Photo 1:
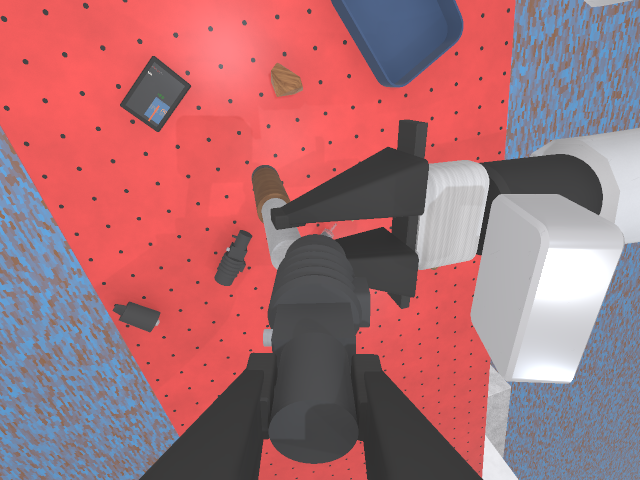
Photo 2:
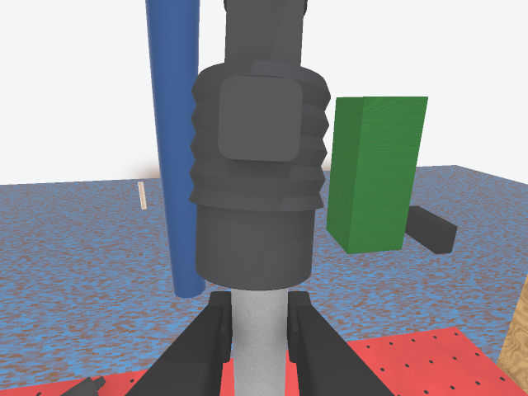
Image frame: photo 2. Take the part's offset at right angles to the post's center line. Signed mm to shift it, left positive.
-1.6 mm
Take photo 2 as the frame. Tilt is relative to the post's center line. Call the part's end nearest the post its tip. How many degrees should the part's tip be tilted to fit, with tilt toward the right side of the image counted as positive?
2.8°
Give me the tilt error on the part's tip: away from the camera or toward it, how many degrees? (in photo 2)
Toward the camera, 12.4°
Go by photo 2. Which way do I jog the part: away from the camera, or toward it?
away
